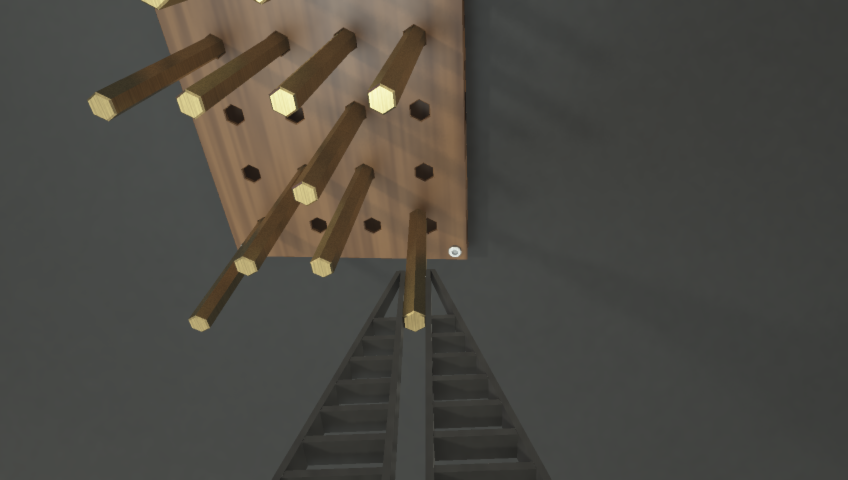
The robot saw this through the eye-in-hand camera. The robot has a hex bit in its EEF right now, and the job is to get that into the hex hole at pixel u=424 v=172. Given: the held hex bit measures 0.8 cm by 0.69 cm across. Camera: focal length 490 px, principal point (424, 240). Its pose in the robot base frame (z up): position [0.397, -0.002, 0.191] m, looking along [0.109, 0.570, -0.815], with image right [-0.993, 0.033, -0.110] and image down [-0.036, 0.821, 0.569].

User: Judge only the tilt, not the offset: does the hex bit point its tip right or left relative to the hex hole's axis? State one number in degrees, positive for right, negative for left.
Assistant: -5
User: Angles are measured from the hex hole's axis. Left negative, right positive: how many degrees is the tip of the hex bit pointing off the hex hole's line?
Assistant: -5°
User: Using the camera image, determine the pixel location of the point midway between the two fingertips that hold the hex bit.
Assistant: (416, 275)
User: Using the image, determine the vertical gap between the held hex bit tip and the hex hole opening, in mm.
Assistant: 2.4 mm
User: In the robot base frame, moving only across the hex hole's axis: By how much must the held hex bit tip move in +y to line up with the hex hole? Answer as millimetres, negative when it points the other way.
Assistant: -19.7
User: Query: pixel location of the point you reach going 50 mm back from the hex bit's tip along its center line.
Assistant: (416, 278)
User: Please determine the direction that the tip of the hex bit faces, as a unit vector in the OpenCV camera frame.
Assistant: [0.00, -0.47, 0.88]
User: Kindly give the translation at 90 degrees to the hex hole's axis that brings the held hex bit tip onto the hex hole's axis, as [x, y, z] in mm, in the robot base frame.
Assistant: [-3.1, -19.7, 0.0]
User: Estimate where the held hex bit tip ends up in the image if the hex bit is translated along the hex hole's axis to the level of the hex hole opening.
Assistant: (418, 213)
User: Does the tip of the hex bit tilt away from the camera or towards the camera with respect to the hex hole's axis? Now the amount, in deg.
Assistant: Away, 8°
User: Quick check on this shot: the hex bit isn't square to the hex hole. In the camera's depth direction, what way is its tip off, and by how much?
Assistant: Away from the camera, 8°
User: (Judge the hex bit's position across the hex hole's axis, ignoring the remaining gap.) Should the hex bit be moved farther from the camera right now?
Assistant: No
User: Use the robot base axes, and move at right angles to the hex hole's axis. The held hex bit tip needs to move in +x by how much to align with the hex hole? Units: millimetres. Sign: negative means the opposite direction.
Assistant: -3.1
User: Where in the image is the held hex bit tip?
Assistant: (418, 216)
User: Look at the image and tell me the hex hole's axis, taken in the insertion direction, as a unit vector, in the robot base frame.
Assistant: [0.00, 0.00, -1.00]
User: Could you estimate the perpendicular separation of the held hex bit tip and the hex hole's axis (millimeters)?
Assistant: 19.9 mm
